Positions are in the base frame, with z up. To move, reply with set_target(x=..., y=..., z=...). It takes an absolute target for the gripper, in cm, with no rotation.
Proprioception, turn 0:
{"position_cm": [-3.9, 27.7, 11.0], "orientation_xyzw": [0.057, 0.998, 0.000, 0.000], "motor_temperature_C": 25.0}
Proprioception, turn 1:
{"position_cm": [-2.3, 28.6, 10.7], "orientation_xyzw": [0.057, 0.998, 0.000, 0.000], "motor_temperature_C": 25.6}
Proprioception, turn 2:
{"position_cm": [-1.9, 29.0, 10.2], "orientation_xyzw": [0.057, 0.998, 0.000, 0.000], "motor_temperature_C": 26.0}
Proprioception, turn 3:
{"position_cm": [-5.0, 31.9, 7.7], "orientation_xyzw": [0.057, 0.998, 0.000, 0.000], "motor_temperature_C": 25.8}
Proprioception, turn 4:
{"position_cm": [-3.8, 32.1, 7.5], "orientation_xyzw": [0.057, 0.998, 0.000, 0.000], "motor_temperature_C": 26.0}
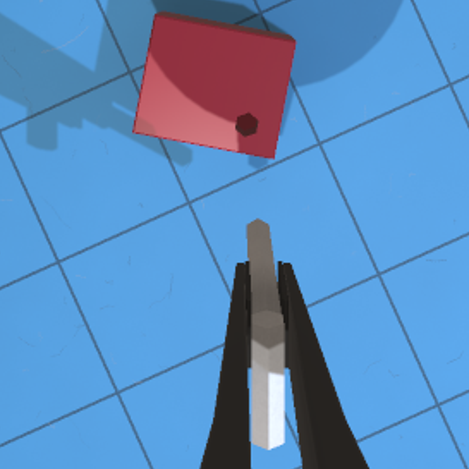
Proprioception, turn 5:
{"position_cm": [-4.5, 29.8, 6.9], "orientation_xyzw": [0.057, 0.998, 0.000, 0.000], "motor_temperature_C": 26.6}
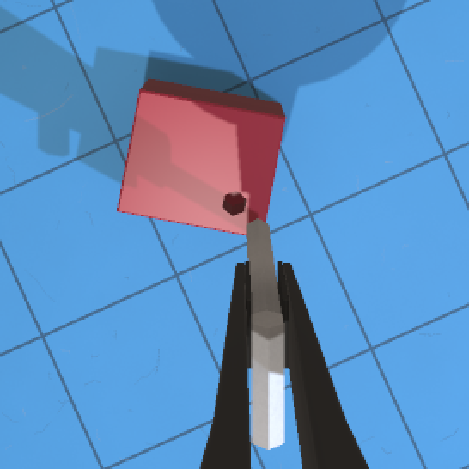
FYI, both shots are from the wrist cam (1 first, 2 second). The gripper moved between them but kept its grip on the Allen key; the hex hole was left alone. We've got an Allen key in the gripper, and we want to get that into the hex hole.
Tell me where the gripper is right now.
[-4.5, 29.8, 6.9]
